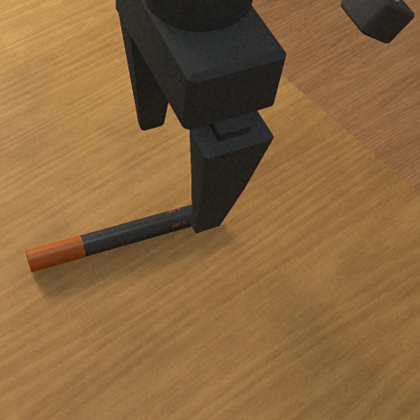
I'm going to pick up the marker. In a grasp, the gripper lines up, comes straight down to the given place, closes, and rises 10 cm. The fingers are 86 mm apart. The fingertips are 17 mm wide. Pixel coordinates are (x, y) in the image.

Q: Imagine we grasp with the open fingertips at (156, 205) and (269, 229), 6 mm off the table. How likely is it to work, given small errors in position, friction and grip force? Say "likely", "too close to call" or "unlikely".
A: unlikely
